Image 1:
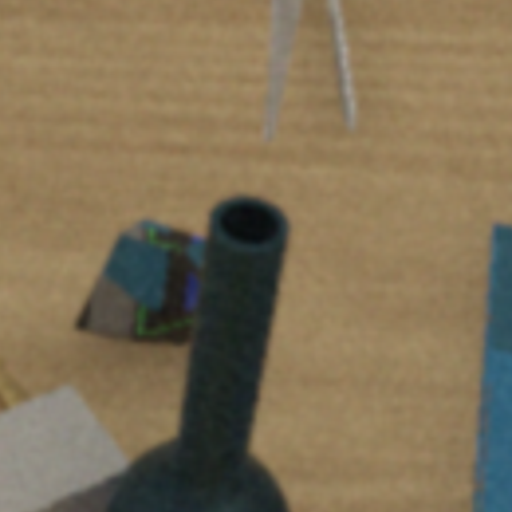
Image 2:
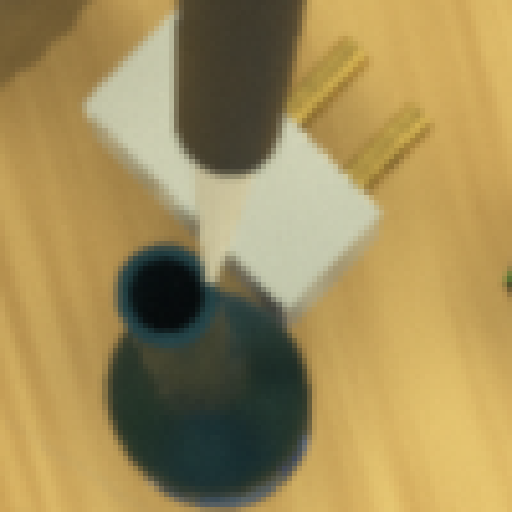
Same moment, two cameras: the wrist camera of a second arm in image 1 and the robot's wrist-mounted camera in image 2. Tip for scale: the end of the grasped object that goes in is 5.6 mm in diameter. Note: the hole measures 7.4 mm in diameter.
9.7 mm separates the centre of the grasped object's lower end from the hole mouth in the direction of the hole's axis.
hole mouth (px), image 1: x=249, y=223
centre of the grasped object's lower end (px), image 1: x=268, y=138
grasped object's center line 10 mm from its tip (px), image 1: x=277, y=69
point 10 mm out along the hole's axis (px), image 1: x=259, y=162
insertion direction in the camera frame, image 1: [-0.05, 0.81, 0.59]
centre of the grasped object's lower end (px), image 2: x=211, y=277
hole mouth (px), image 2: x=166, y=295
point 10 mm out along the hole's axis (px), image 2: x=155, y=271
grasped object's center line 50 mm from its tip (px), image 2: x=233, y=74
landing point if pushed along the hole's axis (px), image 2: x=217, y=299
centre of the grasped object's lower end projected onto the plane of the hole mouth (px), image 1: x=258, y=197
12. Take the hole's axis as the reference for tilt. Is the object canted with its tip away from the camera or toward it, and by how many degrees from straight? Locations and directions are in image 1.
Tip toward the camera, 5.6°
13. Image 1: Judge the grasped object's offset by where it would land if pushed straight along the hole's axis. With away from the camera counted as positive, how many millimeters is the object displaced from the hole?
5 mm
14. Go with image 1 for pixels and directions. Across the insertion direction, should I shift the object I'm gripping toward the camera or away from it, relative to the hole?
I should shift it toward the camera.
